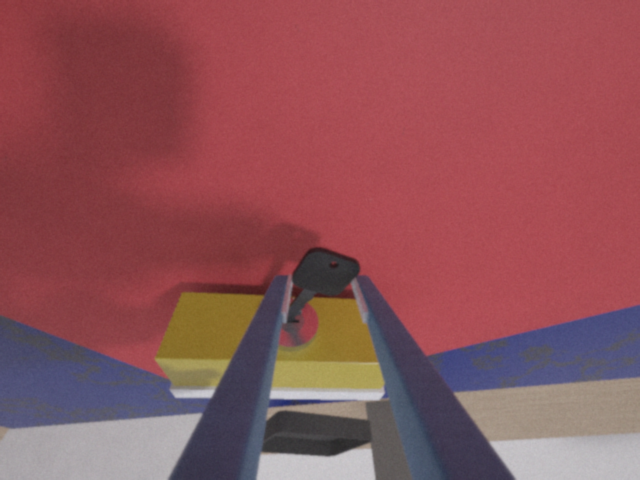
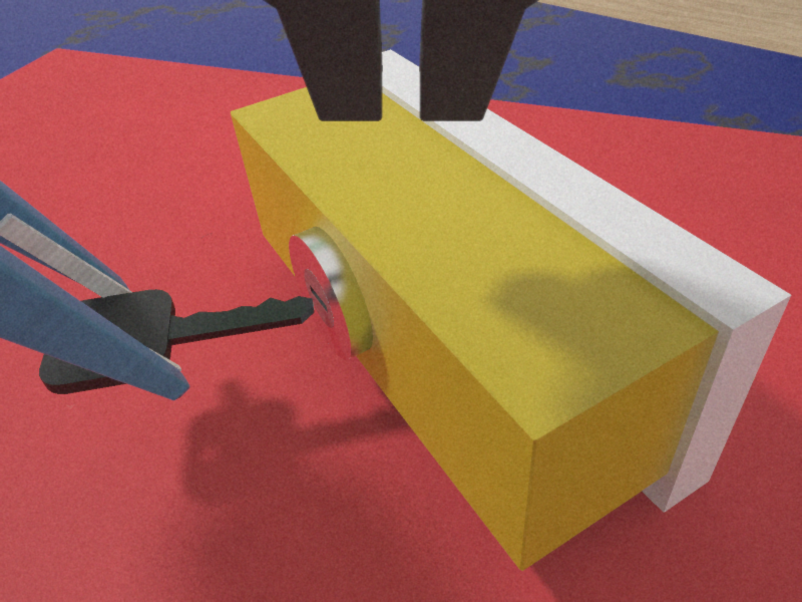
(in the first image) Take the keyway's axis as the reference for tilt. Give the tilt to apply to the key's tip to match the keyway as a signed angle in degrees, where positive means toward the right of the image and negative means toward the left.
+20.7°

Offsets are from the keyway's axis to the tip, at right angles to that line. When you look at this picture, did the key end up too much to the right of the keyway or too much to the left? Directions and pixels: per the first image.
left

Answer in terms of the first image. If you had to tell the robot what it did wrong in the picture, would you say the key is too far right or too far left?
I'd say it's too far left.
